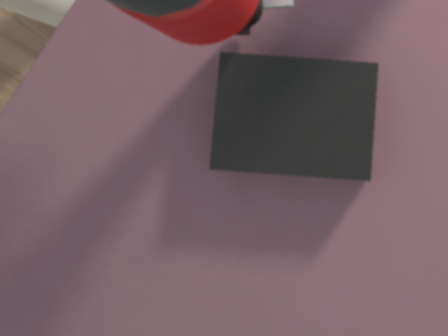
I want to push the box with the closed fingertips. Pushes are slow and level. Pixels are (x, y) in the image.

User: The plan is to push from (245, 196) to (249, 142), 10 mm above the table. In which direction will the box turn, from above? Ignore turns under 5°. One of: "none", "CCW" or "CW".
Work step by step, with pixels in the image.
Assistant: In the image, it goes mostly up.
The center of mass is at (296, 116).
The push's line passes left of the center of mass.
Pushing up, left of the center of mass, turns it clockwise.
Answer: CW
